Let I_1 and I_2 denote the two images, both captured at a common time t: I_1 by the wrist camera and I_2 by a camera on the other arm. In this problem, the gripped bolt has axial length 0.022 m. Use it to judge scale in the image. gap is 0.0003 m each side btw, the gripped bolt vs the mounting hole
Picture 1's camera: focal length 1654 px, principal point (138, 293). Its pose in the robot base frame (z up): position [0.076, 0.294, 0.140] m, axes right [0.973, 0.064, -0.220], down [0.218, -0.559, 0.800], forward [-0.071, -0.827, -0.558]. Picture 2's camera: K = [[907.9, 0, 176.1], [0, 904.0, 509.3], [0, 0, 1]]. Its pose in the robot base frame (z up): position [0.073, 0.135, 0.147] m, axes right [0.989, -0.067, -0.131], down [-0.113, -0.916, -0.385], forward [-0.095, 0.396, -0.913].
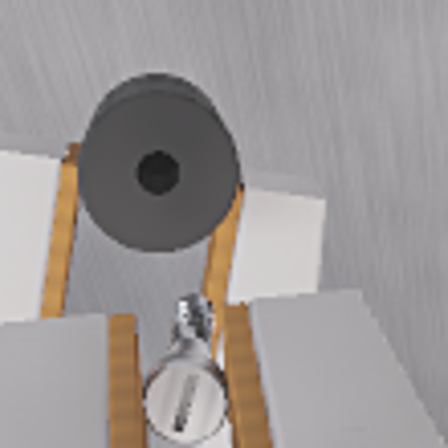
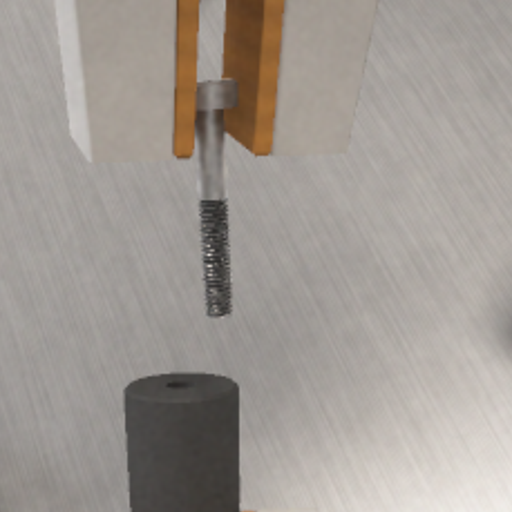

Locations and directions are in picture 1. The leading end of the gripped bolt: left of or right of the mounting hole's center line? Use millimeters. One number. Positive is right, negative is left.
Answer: 2.7

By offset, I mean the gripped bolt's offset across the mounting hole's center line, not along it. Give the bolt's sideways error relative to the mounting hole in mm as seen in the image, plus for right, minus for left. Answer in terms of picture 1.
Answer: +2.7 mm

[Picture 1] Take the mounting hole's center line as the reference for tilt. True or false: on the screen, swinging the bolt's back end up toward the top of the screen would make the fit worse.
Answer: False

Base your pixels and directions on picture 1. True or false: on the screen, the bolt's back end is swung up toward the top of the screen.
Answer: False

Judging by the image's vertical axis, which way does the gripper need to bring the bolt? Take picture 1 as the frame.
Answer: Up

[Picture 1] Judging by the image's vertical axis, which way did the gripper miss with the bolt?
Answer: Down

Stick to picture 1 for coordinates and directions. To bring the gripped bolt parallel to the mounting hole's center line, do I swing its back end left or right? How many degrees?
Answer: right, 3.2°
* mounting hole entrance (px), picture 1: (158, 173)
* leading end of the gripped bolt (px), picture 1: (194, 311)
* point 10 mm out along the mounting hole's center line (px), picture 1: (159, 188)
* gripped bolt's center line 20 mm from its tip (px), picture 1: (186, 395)
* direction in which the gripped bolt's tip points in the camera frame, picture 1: [0.06, -0.26, 0.96]
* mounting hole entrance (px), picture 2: (181, 384)
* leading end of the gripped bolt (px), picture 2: (219, 315)
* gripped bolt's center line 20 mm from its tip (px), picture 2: (207, 101)
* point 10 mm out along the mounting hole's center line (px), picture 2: (178, 296)
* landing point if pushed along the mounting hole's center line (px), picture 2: (220, 403)
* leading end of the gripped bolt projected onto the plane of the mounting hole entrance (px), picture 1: (191, 289)

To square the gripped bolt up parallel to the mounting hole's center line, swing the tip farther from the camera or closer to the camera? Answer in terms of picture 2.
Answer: closer

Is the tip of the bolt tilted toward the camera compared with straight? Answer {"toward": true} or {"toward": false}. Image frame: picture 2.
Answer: {"toward": false}
